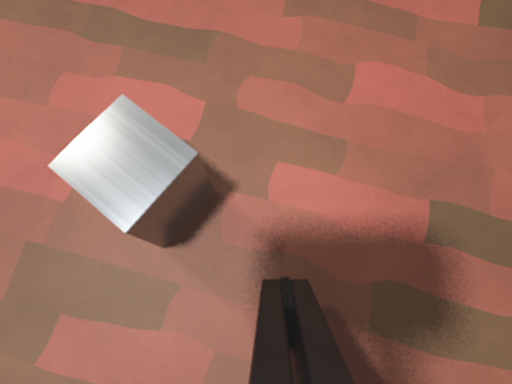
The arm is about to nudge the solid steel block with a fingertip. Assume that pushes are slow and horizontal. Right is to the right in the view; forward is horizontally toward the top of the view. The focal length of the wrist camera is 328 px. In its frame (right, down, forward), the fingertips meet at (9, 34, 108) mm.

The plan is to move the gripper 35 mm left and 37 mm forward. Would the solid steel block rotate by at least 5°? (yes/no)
yes
